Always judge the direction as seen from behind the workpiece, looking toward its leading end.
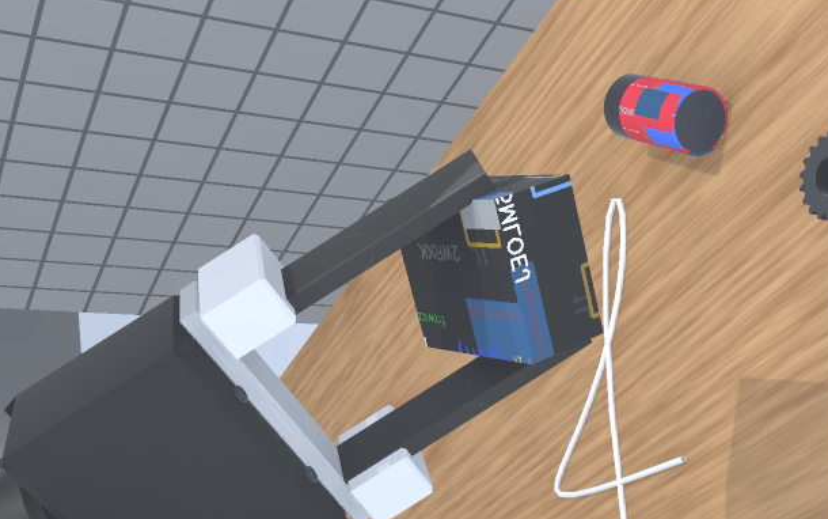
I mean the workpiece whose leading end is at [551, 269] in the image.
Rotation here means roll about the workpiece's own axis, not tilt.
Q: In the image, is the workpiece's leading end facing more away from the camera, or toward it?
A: toward

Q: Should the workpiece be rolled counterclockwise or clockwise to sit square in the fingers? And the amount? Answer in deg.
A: clockwise, 24°
